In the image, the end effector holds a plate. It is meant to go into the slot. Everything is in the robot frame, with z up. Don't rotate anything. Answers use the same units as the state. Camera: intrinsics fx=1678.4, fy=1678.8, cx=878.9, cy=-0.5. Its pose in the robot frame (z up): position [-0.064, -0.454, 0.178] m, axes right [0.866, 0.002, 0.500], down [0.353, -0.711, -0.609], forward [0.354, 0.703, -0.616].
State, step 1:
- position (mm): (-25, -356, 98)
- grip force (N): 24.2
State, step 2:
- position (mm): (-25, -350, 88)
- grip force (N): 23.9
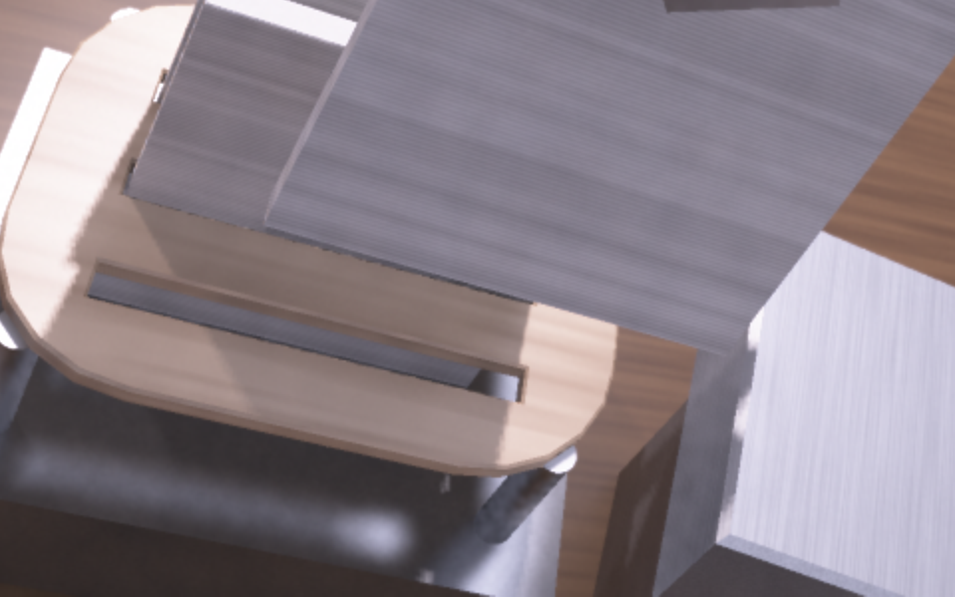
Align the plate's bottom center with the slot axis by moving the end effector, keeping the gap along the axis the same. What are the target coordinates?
(-36, -341, 88)
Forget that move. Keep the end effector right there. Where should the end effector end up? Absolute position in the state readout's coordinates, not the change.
(-25, -350, 88)
